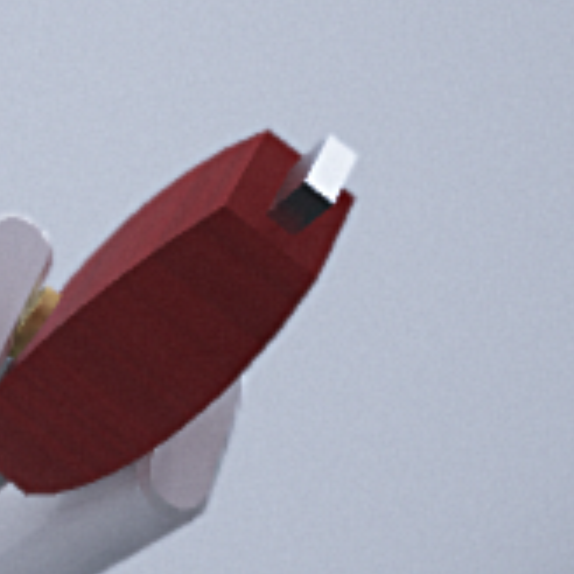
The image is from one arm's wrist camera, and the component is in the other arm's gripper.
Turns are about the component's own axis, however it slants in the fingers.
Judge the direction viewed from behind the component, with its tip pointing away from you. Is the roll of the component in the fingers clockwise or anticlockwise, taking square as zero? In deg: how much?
anticlockwise, 6°

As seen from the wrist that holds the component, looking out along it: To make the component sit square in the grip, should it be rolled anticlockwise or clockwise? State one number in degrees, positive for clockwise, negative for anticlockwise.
6

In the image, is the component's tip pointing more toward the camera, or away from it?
toward

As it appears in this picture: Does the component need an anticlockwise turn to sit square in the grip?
yes
